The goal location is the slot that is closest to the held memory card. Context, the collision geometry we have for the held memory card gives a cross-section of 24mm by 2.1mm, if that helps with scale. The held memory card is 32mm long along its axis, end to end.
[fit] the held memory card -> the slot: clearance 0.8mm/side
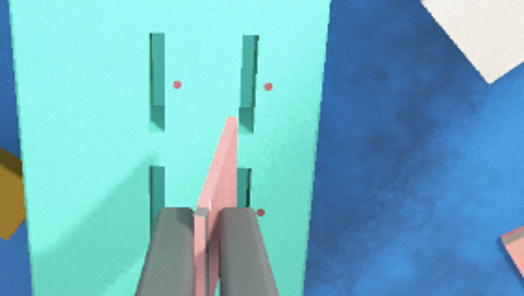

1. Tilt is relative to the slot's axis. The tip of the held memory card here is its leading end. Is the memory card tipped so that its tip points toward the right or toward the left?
Its tip points toward the right.

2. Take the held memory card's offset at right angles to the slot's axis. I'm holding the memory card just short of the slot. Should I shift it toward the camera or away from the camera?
I should shift it toward the camera.

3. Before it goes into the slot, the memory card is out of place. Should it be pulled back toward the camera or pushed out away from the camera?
Pulled back

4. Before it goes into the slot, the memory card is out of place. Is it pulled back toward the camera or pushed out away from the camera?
Pushed out

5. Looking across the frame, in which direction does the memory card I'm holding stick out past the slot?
To the left.
